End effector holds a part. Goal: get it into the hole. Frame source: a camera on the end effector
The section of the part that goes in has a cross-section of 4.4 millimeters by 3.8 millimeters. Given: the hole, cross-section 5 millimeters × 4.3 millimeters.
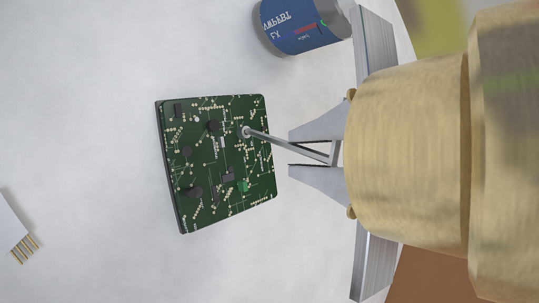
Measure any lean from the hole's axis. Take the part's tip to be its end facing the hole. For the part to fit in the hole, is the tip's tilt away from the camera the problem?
Yes

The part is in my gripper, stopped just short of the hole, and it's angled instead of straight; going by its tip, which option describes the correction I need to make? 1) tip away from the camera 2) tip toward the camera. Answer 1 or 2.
2

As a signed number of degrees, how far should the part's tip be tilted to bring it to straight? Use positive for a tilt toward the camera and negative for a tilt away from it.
+12.4°

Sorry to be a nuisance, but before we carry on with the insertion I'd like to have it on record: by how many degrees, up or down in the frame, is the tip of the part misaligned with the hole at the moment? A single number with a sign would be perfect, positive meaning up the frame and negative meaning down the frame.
+12.3°
